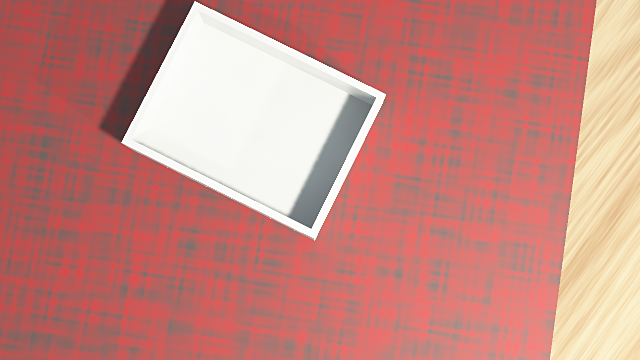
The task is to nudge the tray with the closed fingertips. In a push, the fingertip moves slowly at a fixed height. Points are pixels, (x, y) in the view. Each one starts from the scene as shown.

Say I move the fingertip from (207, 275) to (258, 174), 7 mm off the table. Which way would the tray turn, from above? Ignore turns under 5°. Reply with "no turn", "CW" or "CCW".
CCW

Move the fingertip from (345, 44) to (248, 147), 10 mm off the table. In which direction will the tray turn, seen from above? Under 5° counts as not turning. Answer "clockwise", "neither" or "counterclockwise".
clockwise

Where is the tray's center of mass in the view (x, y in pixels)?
(256, 123)

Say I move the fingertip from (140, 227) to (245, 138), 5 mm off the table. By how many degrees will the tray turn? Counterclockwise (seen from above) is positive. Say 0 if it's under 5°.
0
